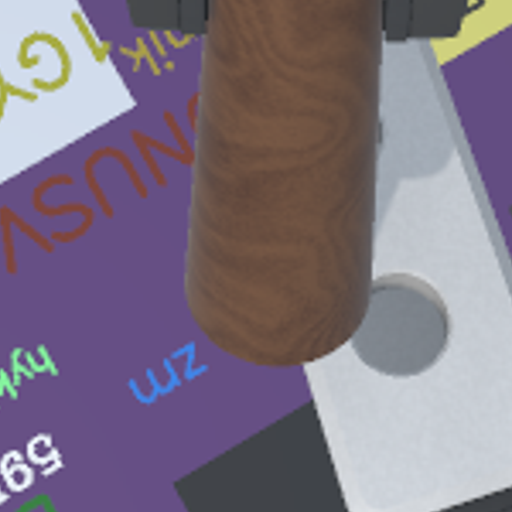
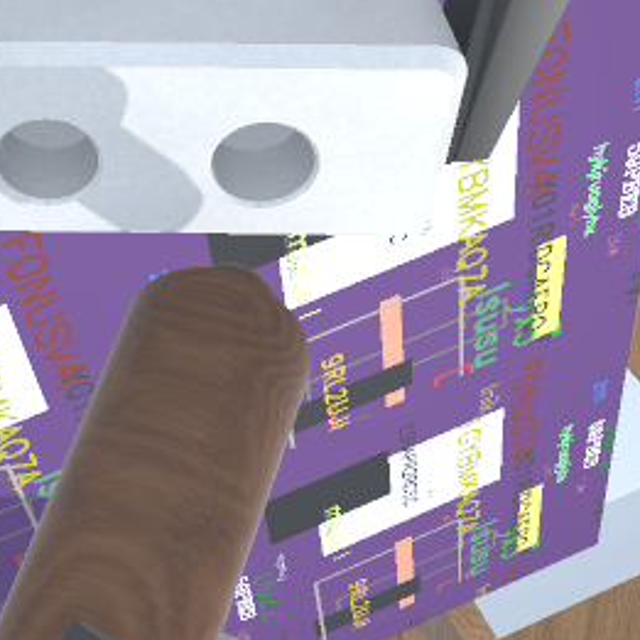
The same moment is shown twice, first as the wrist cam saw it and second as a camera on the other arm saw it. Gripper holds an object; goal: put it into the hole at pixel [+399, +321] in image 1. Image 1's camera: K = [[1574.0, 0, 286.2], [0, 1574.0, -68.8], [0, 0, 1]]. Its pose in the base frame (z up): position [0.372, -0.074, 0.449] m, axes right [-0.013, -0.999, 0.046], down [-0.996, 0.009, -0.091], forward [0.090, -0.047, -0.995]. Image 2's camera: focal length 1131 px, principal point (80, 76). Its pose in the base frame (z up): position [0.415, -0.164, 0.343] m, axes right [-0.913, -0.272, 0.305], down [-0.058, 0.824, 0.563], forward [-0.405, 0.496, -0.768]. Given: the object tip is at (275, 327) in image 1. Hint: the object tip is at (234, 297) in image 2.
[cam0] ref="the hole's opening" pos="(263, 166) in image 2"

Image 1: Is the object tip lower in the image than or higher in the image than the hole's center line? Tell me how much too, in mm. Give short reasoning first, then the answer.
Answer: Tip at (275, 327), hole at (399, 321)
Gap along the axis ≈ 6.9 mm
Pushed straight in, it lands at (278, 336)
Its miss has a component of 14.2 px toward the bottom of the picture
Scale that way ≈ 8.36 px/mm
Offset = 14.2 / 8.36 = 1.7 mm
Answer: Lower, 1.7 mm
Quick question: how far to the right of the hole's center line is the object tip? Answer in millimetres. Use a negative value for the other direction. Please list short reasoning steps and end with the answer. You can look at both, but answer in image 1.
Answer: Tip at (275, 327), hole at (399, 321)
Gap along the axis ≈ 6.9 mm
Pushed straight in, it lands at (278, 336)
Its miss has a component of 121.4 px left
Scale that way ≈ 8.21 px/mm
Offset = 121.4 / 8.21 = 14.8 mm
Answer: -14.8
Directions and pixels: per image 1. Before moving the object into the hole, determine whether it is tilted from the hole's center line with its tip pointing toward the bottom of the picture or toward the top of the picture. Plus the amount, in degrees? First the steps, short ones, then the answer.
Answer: Tip at (275, 327)
50 mm back along its center line: (291, 57)
If it were straight, that would be at (247, 235)
The difference has a component of 187.3 px toward the top of the picture
At about 10.58 px/mm, that's 187.3 / 10.58 = 17.7 mm
Its tail end leans asin(17.7 / 50) = 21° that way, so its tip points toward the bottom of the picture
Answer: Down, 21°
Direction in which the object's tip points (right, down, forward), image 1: [-0.04, 0.69, 0.72]
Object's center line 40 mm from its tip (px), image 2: (137, 551)
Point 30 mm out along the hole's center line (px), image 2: (299, 371)
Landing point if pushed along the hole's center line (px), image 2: (229, 256)
